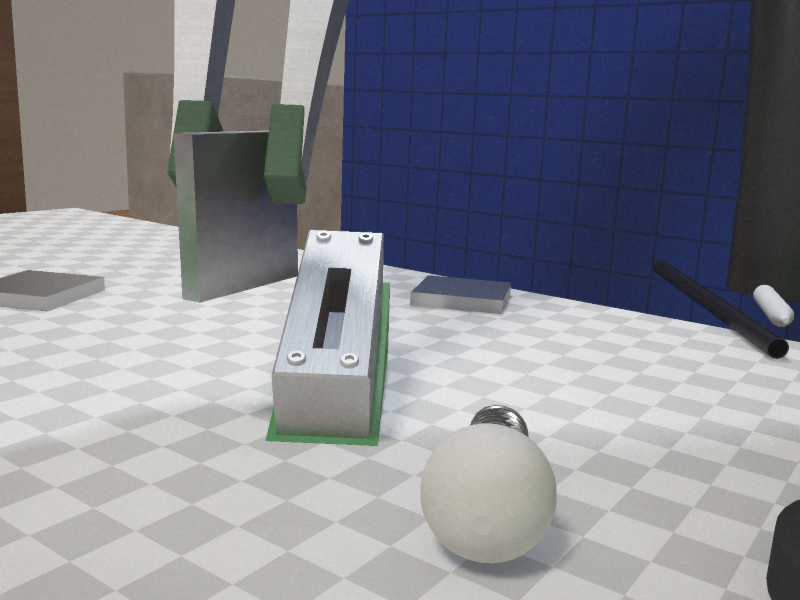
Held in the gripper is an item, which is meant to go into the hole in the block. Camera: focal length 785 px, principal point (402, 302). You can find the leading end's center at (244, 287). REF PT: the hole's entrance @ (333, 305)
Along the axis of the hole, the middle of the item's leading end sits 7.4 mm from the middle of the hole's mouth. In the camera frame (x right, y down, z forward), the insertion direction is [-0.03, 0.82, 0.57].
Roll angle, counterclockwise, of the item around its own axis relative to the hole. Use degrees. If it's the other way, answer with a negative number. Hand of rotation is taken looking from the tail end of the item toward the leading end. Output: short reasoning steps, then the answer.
Across its leading end, its midline runs from (235, 285) to (252, 288)
Matched to the hole, that would run from (232, 287) to (255, 287)
So it's rolled about 30° clockwise
=> -30
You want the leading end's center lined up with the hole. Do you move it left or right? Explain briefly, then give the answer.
Leading end at (244, 287), hole at (333, 305)
Gap along the axis ≈ 7.4 mm
Pushed straight in, it lands at (246, 310)
Its miss has a component of 87.1 px left
Scale that way ≈ 3.67 px/mm
Offset = 87.1 / 3.67 = 23.7 mm
=> right
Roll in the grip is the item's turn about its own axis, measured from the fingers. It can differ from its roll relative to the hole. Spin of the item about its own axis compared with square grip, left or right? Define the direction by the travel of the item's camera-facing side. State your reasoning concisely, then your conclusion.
Across its leading end, its midline runs from (235, 285) to (252, 288)
Square in the fingers, that would run from (232, 287) to (255, 287)
So it's rolled about 30° left
=> left
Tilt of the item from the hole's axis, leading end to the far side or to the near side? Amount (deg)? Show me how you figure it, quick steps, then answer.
If it were straight, the item would be seen about 57° from end-on
It's seen about 77° from end-on
Its tail end leans 77 - 57 = 20° to the far side, so its leading end points to the near side
=> near side, 20°
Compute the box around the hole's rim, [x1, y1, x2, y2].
[312, 267, 351, 349]
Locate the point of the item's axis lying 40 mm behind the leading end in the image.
(239, 134)
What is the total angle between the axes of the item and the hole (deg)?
21°
